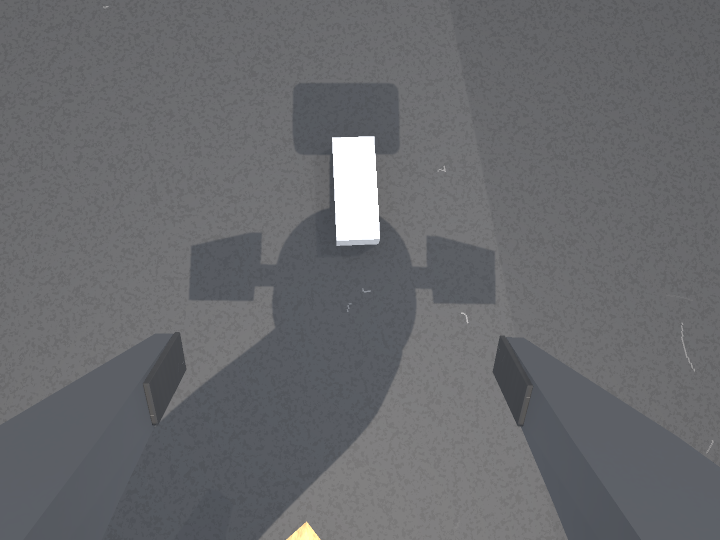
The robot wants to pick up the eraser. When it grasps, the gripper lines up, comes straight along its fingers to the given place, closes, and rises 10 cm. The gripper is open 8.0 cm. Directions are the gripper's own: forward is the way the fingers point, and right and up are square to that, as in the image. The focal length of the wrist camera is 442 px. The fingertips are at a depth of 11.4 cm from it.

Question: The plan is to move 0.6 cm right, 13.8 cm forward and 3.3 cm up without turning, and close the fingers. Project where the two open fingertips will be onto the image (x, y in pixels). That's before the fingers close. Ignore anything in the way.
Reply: (278, 132) and (436, 137)

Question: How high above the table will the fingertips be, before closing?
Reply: 1.7 cm

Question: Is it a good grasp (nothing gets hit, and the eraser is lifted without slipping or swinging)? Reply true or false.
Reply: false

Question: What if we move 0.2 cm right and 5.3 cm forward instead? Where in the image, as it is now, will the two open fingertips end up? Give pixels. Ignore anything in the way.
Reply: (239, 263) and (458, 267)

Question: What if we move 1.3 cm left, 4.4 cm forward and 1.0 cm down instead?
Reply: (192, 300) and (418, 303)

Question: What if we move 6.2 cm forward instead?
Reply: (237, 252) and (447, 256)

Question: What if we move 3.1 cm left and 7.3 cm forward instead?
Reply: (164, 240) and (365, 244)
